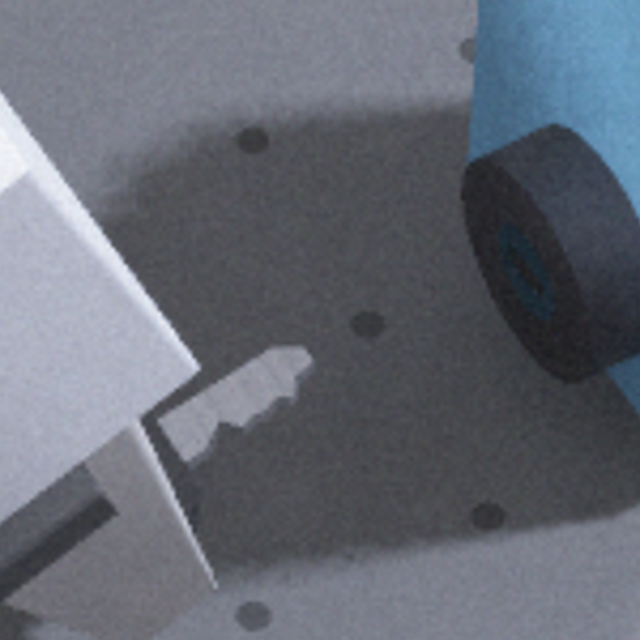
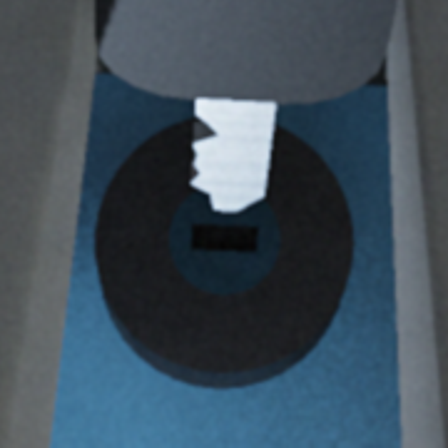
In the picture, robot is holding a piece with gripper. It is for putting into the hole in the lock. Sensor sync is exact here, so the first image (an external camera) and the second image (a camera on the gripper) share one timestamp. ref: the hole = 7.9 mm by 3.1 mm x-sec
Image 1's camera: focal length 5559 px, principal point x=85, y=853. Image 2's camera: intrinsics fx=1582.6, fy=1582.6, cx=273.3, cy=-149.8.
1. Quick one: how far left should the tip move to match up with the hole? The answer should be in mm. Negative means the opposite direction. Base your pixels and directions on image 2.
0
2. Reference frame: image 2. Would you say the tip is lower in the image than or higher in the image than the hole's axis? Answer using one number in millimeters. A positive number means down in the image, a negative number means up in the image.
4
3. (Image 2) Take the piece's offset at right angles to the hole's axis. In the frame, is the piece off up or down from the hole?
down
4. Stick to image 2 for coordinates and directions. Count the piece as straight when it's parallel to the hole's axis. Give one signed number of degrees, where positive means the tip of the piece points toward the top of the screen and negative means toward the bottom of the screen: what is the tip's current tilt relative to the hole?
-14
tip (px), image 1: x=311, y=359
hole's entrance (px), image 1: x=526, y=272
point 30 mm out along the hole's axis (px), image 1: x=318, y=372
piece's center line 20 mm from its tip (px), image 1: x=172, y=446
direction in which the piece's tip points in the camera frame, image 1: [0.85, -0.53, 0.00]
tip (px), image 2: x=225, y=199
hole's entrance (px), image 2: x=224, y=238
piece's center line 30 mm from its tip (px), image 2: x=242, y=19
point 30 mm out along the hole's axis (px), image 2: x=229, y=162
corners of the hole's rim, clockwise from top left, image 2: x=191, y=223, x=258, y=226, x=257, y=252, x=190, y=250
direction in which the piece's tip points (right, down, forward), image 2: [-0.07, 0.67, 0.74]
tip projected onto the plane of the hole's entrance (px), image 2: x=220, y=273
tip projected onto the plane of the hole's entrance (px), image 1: x=529, y=254
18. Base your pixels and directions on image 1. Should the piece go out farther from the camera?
Yes
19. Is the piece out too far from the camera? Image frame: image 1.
No
